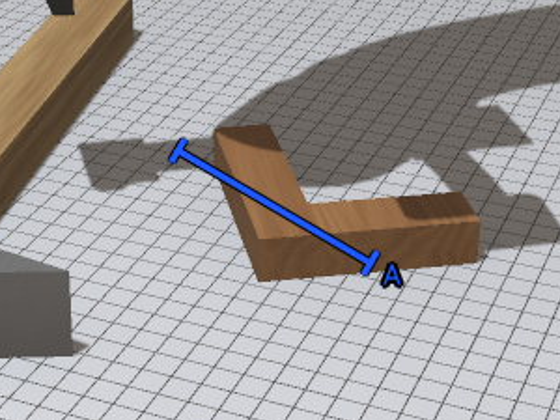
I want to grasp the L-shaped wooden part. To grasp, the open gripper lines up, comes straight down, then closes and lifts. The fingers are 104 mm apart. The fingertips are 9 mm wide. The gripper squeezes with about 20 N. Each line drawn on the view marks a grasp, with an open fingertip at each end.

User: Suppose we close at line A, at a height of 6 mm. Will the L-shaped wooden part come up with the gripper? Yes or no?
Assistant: No
